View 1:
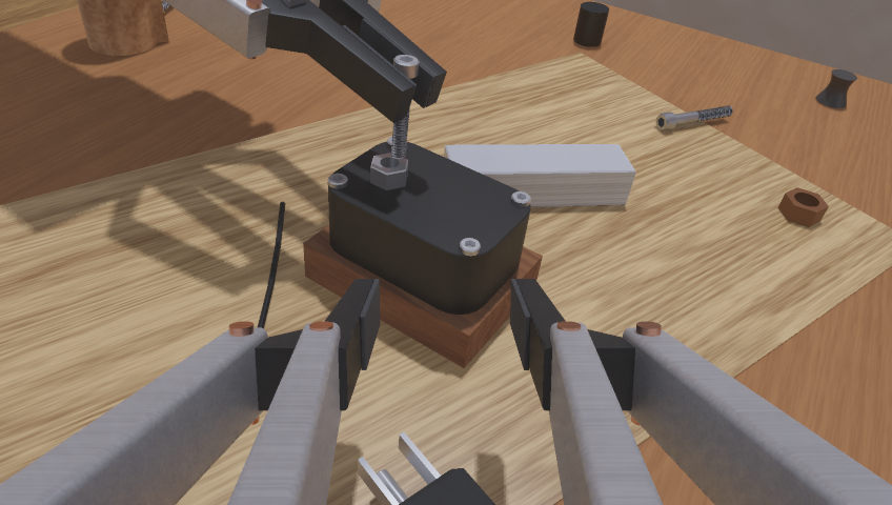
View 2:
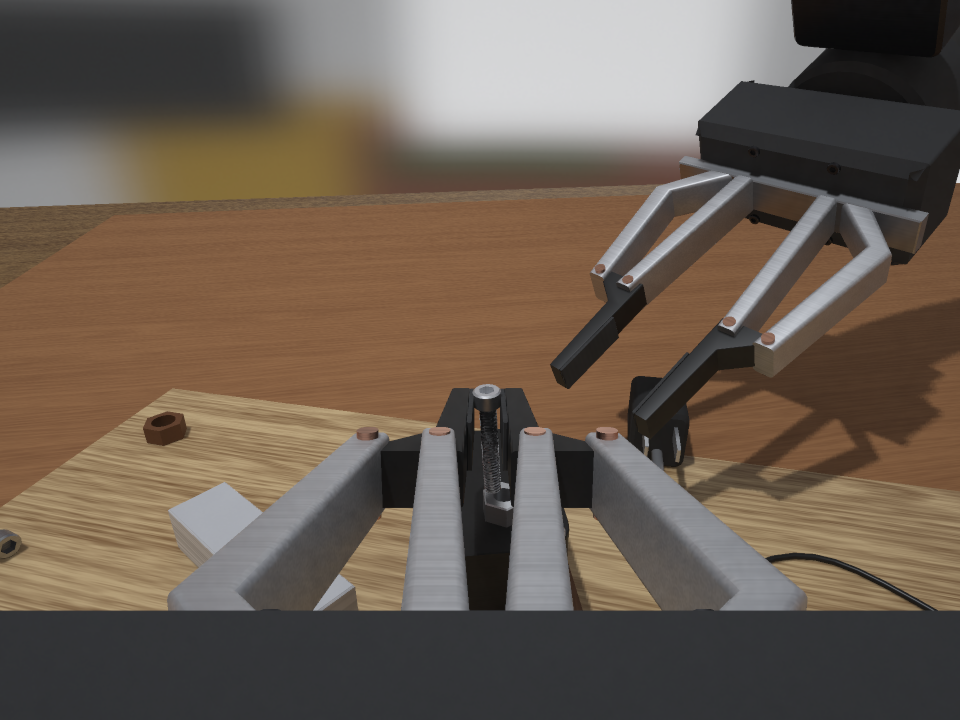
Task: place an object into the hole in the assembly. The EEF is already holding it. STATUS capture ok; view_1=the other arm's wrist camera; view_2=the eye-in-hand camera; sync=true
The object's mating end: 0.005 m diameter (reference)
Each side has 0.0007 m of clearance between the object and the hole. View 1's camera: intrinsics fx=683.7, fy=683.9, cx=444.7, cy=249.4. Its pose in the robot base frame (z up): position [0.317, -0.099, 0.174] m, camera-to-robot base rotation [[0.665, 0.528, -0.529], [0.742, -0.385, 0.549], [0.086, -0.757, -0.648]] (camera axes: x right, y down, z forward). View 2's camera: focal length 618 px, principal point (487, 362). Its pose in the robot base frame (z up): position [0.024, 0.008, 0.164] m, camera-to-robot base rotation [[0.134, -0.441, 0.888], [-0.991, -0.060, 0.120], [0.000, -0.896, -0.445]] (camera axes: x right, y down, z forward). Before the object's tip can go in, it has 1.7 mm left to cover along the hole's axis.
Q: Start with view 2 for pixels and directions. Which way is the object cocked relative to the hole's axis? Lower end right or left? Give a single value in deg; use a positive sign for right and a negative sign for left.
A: 3.1
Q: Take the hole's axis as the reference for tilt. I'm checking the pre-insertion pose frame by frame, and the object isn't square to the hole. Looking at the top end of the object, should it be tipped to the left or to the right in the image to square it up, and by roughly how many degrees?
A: To the right, about 3.1°
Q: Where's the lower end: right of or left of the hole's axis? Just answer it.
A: left
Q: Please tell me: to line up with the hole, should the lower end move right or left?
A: right
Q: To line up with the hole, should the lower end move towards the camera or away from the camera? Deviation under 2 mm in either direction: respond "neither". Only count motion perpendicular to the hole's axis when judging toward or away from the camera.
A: neither
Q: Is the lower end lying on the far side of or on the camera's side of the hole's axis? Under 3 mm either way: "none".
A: none
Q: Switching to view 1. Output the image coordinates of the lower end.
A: (398, 155)
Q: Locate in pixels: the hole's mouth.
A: (389, 162)
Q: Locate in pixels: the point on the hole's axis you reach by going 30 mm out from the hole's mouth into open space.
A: (393, 79)
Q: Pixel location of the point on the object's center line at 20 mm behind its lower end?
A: (402, 100)
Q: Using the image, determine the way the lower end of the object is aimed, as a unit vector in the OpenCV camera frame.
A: [-0.12, 0.78, 0.61]
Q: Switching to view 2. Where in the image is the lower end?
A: (492, 488)
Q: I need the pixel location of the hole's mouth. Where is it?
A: (503, 494)
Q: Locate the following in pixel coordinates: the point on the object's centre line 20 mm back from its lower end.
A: (489, 432)
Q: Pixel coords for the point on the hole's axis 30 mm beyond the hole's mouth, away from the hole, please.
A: (505, 407)
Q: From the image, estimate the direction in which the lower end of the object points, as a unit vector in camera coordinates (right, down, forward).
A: [0.05, 0.89, 0.45]
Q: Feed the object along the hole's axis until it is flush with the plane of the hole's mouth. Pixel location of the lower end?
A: (492, 493)
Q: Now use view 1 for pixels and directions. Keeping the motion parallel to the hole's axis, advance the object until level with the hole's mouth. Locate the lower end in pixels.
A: (398, 159)
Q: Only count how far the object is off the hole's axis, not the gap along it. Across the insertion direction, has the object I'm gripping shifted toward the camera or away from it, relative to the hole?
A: It has shifted away from the camera.
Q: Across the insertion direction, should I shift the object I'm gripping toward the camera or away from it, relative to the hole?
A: I should shift it toward the camera.
